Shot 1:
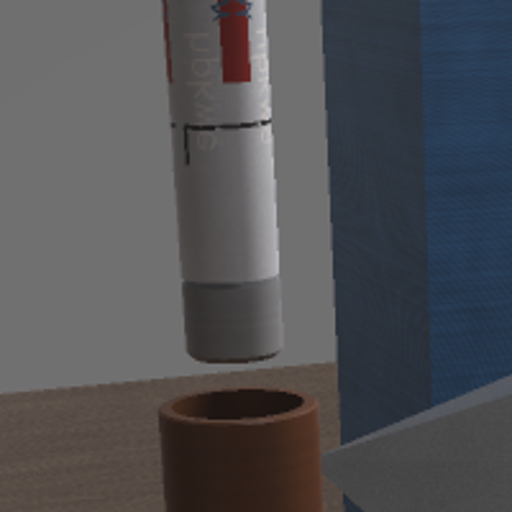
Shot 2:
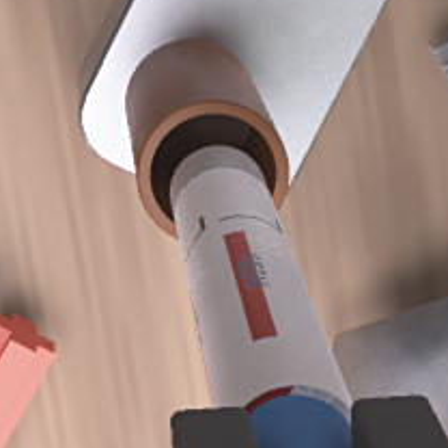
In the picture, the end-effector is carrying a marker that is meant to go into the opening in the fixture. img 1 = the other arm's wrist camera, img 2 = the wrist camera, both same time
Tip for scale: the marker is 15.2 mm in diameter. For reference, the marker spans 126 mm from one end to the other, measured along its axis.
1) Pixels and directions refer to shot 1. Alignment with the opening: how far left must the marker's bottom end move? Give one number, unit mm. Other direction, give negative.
0.1

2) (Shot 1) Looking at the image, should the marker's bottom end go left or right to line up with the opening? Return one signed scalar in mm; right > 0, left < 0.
-0.1

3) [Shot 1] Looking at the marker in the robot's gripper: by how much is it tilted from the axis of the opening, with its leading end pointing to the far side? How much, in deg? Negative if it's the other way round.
0

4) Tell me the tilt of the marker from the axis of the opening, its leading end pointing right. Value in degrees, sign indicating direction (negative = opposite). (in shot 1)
0

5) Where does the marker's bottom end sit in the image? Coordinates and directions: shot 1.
[235, 355]

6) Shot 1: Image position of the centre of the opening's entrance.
[237, 404]

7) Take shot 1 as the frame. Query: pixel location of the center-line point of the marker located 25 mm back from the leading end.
[225, 192]

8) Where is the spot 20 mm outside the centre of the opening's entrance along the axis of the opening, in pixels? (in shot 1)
[230, 276]

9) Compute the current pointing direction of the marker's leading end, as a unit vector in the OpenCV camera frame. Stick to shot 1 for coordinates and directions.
[0.03, 0.93, 0.36]

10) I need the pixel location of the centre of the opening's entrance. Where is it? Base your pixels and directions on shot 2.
[213, 175]

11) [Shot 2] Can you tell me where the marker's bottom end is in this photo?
[217, 190]

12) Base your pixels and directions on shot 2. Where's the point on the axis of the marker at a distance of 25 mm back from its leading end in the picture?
[233, 242]

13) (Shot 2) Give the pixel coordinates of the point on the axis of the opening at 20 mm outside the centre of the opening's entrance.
[225, 214]

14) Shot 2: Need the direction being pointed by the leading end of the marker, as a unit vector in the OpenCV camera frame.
[0.02, -0.18, 0.98]

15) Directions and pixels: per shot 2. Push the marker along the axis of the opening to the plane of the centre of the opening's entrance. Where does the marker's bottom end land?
[212, 175]

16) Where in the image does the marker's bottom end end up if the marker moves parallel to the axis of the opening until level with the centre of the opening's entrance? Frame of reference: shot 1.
[238, 404]
